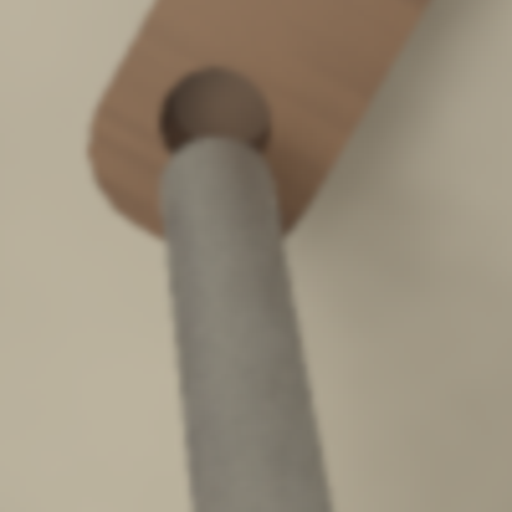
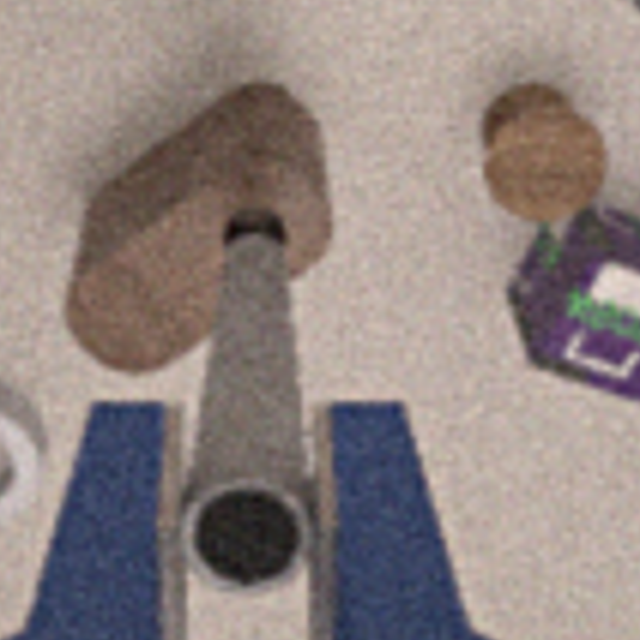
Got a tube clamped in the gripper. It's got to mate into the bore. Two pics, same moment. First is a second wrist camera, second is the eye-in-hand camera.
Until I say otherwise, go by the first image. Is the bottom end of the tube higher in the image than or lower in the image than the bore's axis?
Lower
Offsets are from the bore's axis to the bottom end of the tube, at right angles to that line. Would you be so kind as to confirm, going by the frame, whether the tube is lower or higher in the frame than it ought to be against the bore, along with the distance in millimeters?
Lower, 2.9 mm
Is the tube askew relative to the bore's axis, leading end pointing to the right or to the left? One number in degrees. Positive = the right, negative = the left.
-7
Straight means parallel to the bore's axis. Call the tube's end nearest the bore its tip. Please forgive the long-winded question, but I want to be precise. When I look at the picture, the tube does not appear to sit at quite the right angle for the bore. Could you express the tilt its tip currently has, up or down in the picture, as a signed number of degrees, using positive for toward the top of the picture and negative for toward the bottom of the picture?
+17°
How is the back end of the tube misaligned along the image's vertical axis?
Tilted down
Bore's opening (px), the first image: (215, 123)
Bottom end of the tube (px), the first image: (216, 187)
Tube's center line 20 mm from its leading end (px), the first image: (231, 297)
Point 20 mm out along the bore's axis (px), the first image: (202, 163)
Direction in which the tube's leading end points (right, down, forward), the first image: [-0.12, -0.52, 0.84]
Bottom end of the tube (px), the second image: (255, 266)
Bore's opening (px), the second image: (254, 235)
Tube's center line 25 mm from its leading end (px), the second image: (254, 294)
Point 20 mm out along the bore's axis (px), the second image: (255, 290)
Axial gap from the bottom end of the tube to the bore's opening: 0.0173 m
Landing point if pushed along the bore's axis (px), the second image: (254, 220)
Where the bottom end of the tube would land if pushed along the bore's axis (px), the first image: (226, 150)
